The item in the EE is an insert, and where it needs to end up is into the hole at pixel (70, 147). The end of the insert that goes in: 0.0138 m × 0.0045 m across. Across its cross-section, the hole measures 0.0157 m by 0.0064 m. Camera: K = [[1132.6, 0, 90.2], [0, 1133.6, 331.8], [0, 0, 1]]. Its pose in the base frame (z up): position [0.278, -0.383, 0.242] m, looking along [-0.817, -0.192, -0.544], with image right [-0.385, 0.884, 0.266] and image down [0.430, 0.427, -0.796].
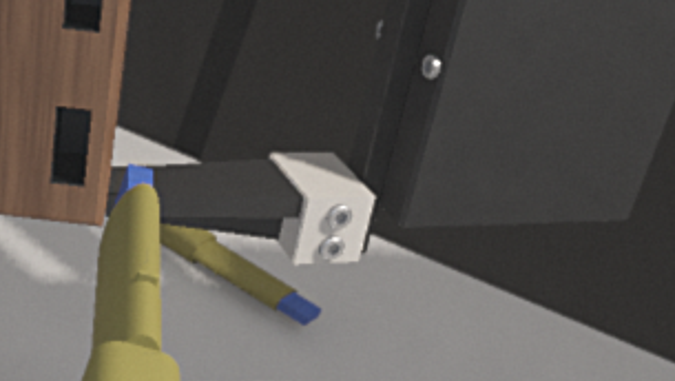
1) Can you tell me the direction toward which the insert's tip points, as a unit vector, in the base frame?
[-0.93, -0.36, 0.00]
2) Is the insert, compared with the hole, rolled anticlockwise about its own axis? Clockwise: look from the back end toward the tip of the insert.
No
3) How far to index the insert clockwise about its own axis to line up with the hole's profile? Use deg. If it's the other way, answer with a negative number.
-11
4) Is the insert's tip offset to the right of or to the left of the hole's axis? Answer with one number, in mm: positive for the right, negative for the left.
12
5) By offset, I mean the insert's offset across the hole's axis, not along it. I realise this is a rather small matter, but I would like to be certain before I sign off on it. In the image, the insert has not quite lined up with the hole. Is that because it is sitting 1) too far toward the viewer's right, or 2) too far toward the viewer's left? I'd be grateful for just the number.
1
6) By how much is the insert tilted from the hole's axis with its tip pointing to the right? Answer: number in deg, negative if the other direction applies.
-2
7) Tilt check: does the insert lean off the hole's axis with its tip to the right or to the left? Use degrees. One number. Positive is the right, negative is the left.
-2
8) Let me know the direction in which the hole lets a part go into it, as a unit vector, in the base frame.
[-0.95, -0.32, 0.00]
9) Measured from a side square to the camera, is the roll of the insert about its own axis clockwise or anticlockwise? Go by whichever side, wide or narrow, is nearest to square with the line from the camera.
Clockwise
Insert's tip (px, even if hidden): (129, 197)
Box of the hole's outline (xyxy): [51, 107, 90, 185]
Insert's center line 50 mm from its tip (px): (124, 352)
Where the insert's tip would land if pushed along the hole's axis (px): (132, 164)
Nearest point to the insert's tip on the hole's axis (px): (63, 179)
